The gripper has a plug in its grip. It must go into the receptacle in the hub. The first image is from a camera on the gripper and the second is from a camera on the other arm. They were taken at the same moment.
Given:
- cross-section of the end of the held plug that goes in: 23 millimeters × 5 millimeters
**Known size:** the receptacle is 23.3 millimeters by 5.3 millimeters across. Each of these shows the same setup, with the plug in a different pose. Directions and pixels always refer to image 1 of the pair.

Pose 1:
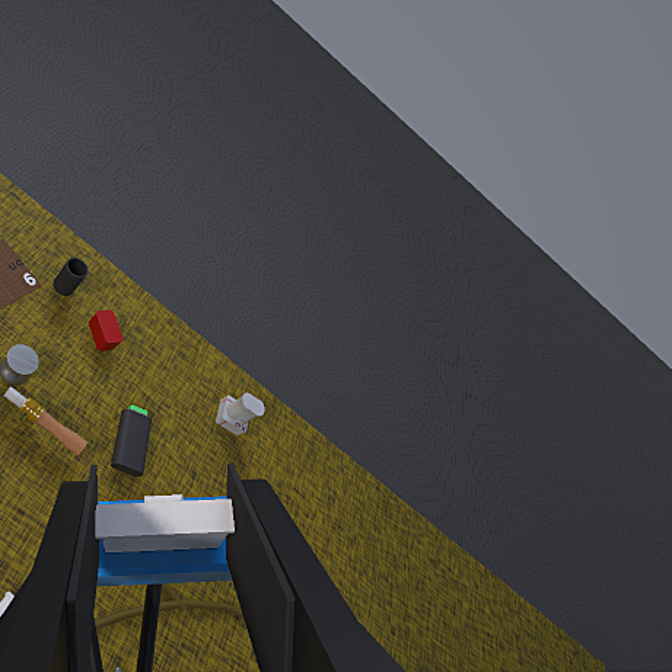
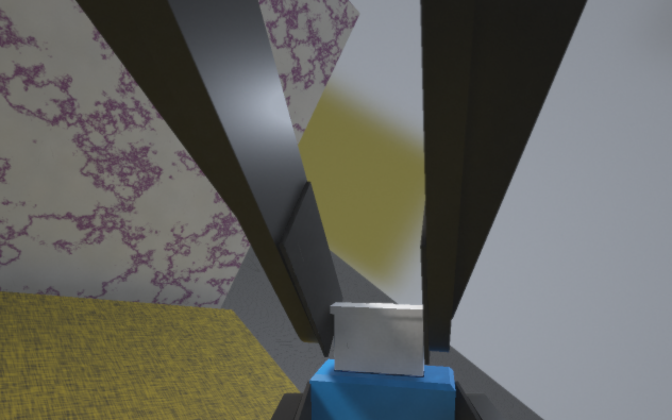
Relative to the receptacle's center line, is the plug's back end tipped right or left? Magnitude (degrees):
0 degrees
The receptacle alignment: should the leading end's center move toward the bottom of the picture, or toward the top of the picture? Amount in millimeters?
0 mm
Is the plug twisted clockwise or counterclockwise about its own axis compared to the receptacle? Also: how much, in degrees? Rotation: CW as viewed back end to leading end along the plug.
0 degrees
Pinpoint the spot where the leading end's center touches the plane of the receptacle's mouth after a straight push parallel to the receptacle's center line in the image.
[161, 537]

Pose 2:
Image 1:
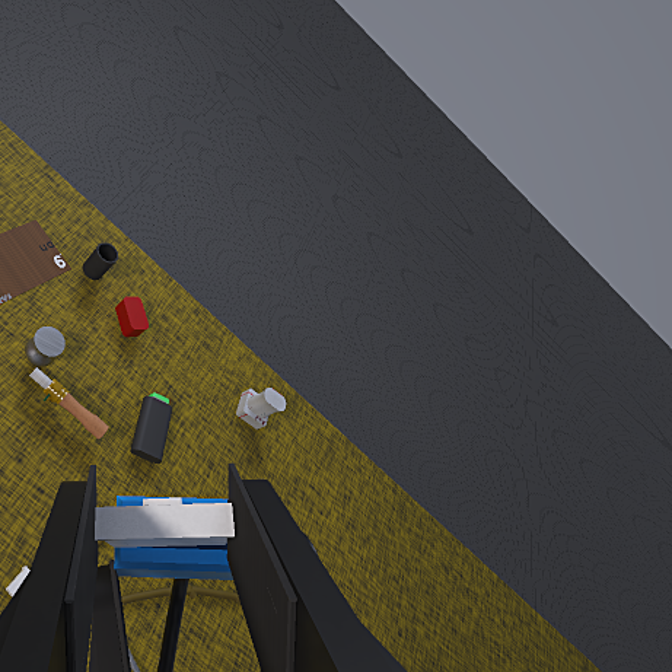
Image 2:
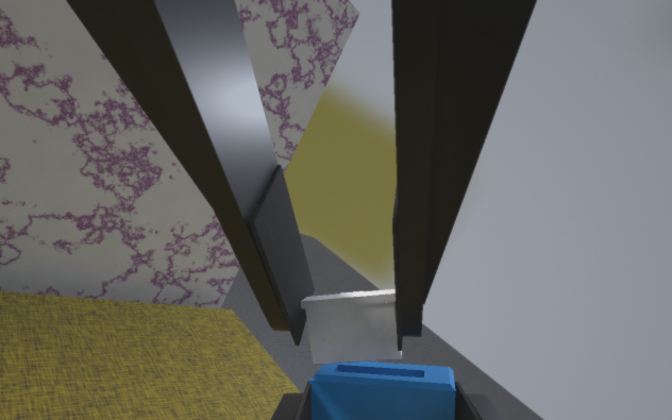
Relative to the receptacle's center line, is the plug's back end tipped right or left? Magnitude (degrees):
6 degrees left
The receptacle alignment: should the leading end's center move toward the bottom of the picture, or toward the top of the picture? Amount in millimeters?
0 mm
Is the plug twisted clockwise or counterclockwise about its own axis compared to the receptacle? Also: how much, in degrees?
2 degrees counterclockwise
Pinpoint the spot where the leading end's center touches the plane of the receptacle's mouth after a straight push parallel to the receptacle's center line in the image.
[168, 535]

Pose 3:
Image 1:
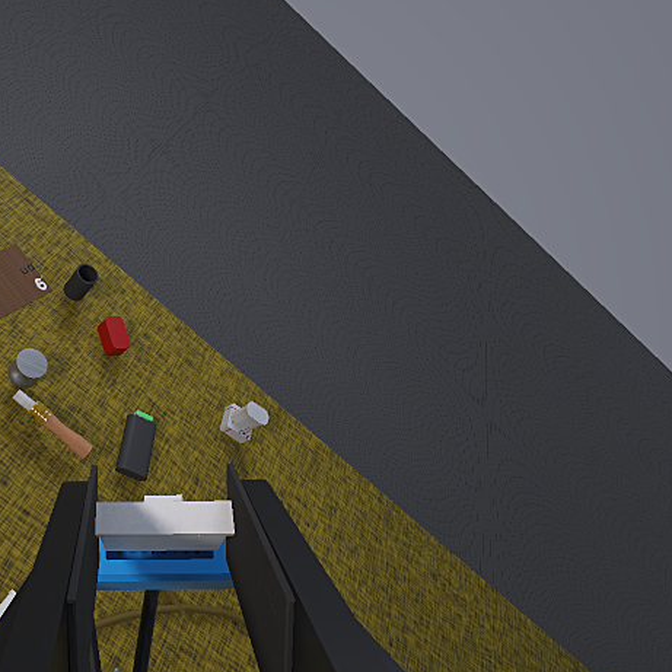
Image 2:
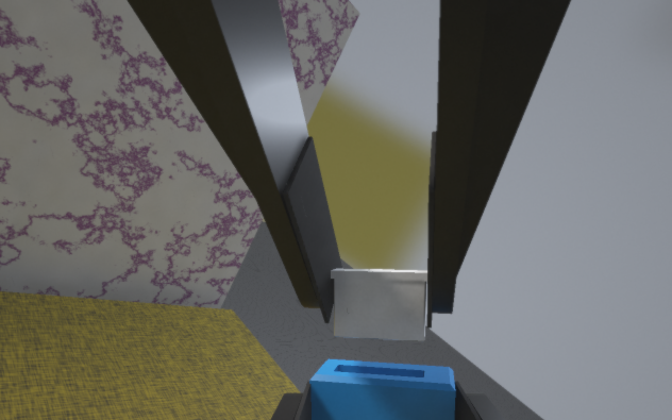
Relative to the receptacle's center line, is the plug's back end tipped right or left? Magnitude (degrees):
0 degrees
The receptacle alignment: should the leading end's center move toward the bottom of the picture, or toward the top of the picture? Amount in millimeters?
0 mm
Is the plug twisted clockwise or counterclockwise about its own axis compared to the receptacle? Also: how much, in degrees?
0 degrees
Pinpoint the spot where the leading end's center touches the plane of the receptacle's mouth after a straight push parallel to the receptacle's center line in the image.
[159, 546]
